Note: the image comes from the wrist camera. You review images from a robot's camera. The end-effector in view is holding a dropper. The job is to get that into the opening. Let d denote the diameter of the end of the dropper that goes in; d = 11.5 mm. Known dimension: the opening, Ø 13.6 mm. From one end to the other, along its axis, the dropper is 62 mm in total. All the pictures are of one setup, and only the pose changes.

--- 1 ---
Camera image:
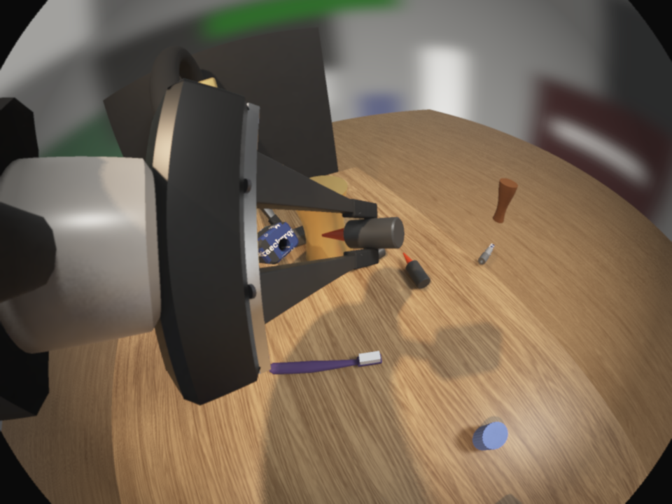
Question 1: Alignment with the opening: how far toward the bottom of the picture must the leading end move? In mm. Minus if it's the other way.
5

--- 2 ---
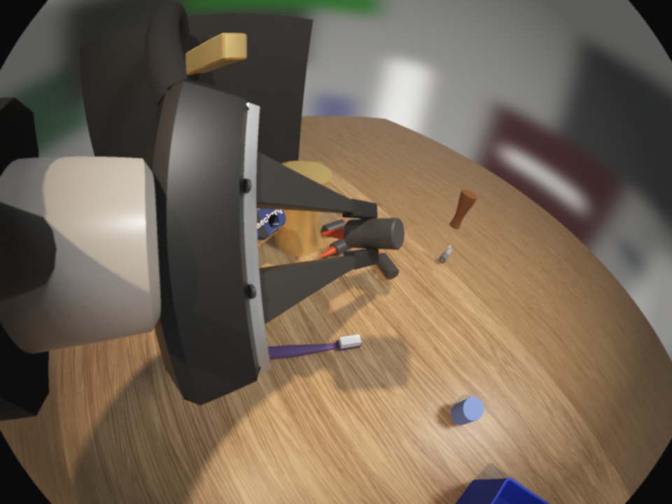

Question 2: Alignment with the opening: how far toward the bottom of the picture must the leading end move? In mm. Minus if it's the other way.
-11

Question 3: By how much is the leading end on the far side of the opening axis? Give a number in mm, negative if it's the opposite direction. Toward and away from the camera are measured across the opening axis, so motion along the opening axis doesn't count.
-5

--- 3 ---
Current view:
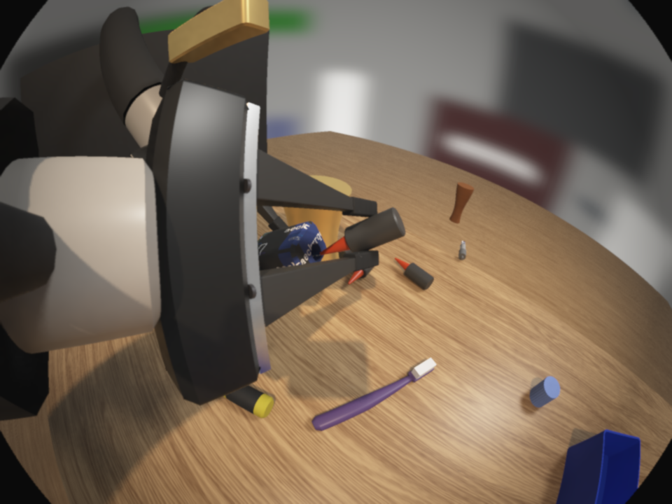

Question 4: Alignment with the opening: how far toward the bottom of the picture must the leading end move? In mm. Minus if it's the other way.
-2

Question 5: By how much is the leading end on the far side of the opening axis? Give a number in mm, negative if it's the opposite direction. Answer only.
4

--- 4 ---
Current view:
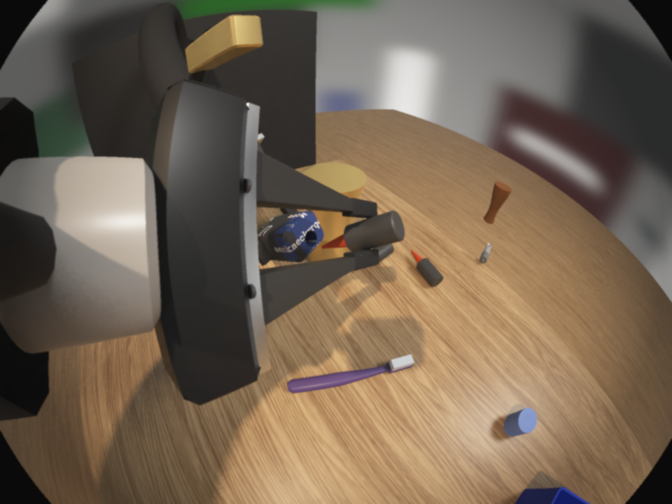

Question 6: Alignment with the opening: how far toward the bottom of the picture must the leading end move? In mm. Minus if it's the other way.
-7

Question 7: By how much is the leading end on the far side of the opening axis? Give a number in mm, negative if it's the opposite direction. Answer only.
-5

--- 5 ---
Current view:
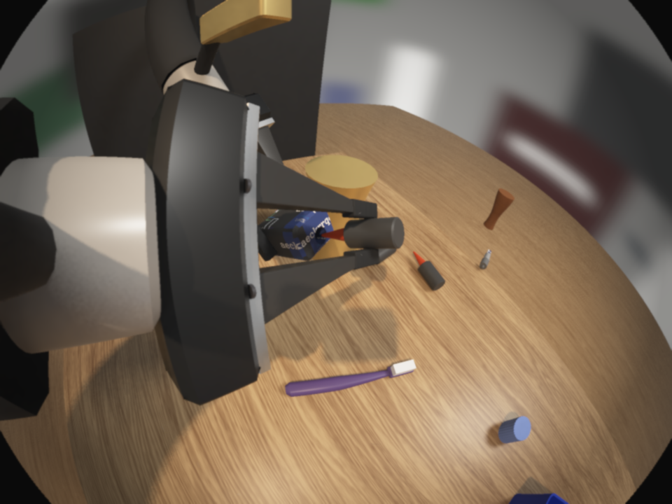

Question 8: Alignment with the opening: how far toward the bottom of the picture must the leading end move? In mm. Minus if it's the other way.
0

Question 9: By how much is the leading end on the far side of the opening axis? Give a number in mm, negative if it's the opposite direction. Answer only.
2

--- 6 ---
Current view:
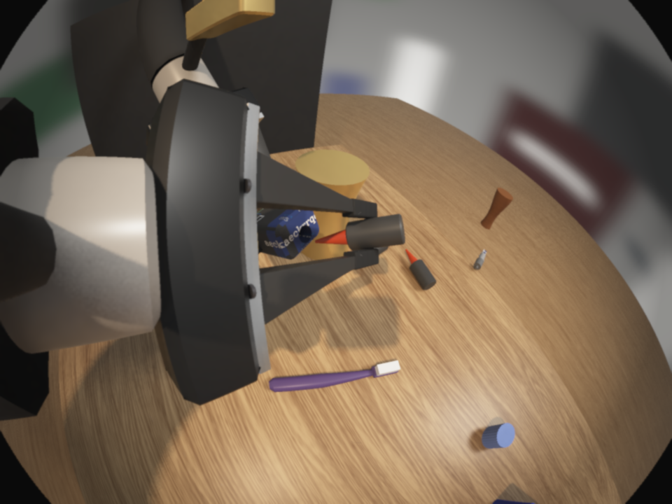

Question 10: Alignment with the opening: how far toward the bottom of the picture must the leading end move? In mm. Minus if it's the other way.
-4

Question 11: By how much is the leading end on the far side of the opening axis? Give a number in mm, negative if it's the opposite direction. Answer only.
0

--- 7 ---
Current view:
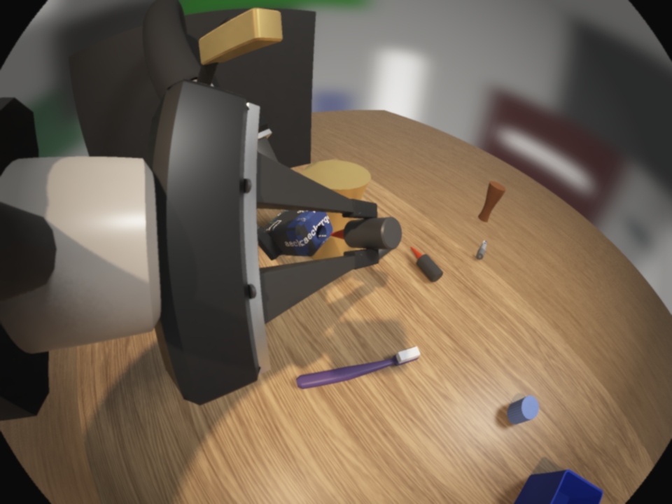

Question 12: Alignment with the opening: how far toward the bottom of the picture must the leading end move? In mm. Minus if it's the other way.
-2

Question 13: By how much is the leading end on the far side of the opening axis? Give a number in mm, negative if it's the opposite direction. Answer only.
0

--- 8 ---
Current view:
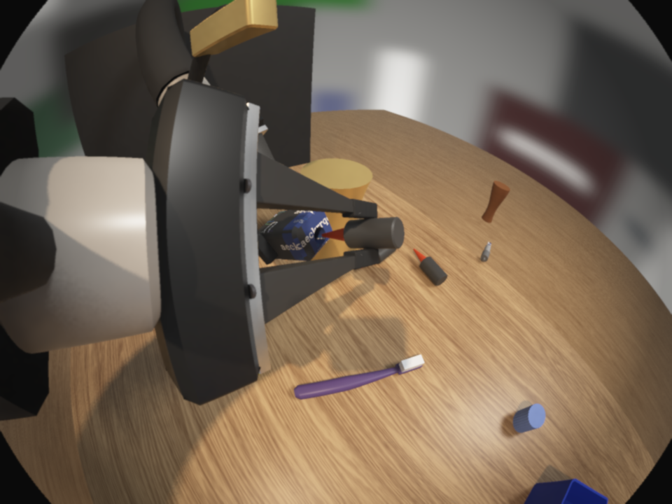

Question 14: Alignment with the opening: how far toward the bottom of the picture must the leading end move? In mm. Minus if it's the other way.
0

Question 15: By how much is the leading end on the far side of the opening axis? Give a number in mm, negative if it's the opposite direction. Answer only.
0
